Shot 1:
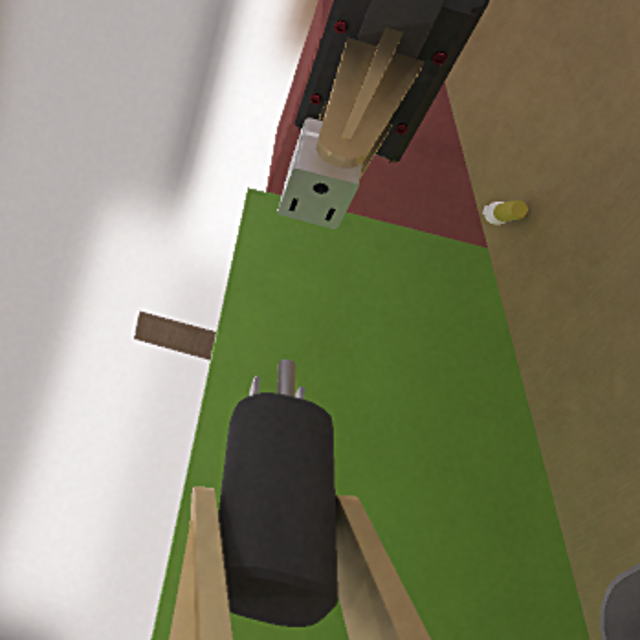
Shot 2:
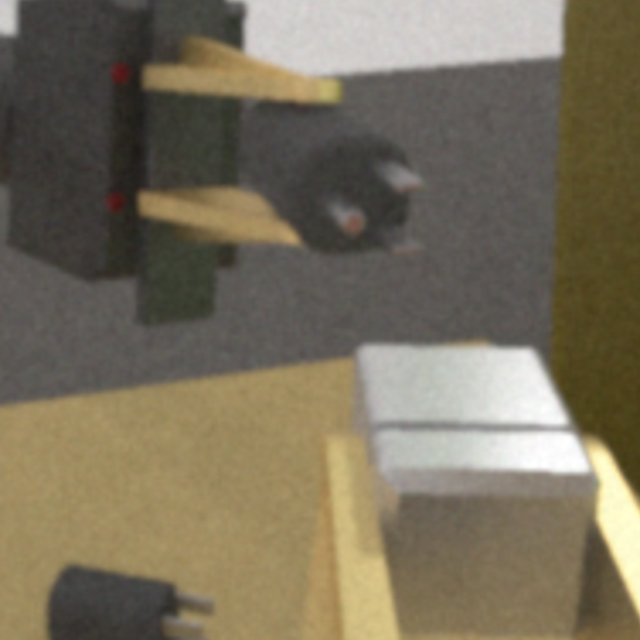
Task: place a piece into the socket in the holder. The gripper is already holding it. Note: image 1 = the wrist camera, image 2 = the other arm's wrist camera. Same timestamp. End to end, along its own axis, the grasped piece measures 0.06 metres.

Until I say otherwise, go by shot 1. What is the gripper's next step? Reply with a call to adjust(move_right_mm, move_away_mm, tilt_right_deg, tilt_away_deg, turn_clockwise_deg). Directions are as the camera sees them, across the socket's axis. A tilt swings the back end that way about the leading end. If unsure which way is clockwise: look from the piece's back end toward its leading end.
adjust(-1.3, -1.0, -7, 14, 0)
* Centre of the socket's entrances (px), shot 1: (315, 200)
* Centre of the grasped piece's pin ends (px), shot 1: (281, 376)
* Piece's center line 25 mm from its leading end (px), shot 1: (277, 455)
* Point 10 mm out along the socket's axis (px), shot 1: (310, 222)
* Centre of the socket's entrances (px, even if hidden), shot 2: (442, 420)
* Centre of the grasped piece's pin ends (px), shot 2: (382, 221)
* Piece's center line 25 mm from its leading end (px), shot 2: (338, 183)
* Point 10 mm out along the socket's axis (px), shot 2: (429, 378)
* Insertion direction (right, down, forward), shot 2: [-0.02, 0.26, -0.97]
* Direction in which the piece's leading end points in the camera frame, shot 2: [0.24, 0.17, -0.96]
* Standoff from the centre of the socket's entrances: 66.2 mm
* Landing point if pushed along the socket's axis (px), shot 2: (448, 430)
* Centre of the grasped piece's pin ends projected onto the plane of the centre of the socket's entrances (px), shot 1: (319, 202)
